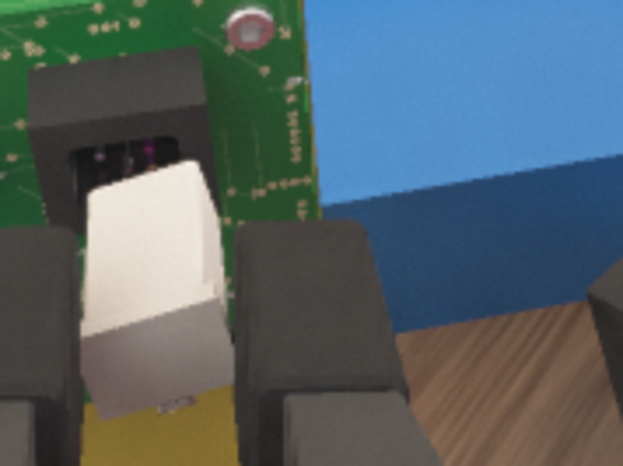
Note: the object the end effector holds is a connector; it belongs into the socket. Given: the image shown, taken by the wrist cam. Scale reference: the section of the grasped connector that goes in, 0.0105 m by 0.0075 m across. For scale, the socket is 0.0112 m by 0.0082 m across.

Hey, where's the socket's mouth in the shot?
(126, 172)
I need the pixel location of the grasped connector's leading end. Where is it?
(154, 207)
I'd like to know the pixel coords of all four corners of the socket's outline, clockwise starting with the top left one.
(66, 150), (177, 134), (185, 194), (78, 210)
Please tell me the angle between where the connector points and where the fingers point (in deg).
0
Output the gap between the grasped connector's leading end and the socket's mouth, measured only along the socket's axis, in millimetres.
10
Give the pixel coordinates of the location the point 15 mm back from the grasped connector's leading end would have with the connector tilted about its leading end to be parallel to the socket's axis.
(166, 337)
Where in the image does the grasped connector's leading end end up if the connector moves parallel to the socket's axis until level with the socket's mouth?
(147, 133)
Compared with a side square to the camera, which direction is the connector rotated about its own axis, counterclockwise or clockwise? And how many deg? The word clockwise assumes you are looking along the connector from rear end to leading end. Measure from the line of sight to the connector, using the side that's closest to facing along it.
18° counterclockwise
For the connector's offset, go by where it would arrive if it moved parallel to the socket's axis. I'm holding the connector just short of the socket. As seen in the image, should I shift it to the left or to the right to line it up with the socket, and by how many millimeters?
To the left, 2 mm
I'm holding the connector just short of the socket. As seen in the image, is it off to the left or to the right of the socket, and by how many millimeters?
To the right, 2 mm
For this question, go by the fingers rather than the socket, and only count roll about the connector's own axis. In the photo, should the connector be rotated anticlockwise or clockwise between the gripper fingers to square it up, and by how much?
It should be rotated 18° clockwise between the fingers.
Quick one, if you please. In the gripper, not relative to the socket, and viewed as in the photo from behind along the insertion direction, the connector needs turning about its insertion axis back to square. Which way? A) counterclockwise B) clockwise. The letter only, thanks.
B
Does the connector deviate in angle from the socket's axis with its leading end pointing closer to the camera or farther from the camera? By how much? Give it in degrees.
11° farther
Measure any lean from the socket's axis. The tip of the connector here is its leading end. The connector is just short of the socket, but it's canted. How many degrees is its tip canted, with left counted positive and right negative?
-3°
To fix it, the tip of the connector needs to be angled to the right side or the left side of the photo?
It needs to be angled to the left side.
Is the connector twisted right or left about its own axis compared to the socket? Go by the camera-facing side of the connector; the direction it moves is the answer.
Left
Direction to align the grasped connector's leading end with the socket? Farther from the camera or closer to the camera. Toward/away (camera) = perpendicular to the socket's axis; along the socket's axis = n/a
Farther
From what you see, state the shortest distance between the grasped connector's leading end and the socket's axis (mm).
5
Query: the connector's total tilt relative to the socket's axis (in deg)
11
